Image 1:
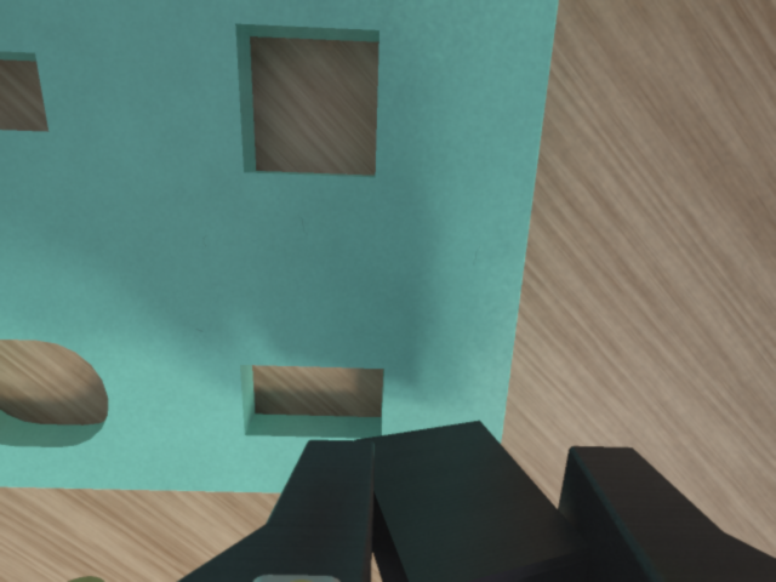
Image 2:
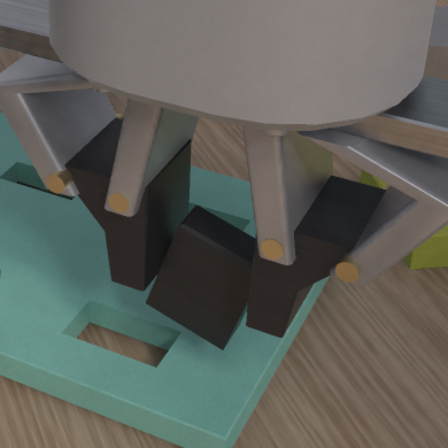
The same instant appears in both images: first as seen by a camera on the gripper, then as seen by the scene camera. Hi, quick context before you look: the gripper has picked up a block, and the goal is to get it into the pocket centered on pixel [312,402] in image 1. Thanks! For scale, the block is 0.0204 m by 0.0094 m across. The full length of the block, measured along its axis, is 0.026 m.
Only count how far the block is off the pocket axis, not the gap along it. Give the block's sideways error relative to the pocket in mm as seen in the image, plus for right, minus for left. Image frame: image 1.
+18 mm

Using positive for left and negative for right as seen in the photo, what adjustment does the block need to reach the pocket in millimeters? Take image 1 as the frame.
+18 mm

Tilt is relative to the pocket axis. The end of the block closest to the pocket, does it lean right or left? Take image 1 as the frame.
It leans left.
